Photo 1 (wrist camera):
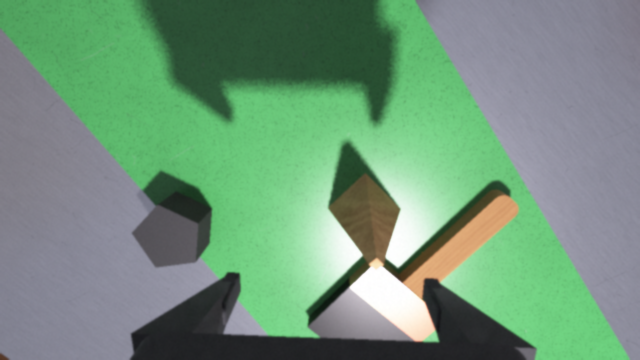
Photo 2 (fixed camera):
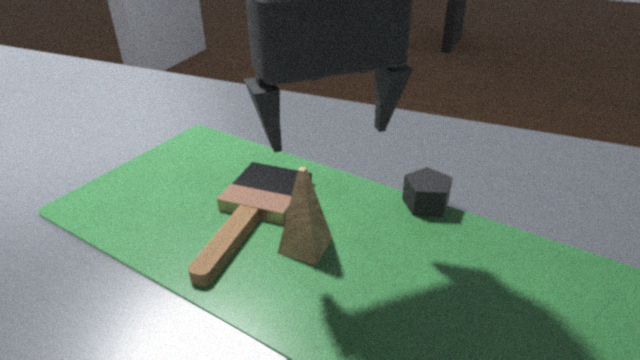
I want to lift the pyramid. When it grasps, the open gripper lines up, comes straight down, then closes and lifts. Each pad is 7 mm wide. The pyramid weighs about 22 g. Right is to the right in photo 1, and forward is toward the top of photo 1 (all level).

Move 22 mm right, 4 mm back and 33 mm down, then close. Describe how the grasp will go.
It's held firmly, and lifts cleanly.

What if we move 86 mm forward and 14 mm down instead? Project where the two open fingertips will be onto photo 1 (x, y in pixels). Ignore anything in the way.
[236, 68] and [431, 70]
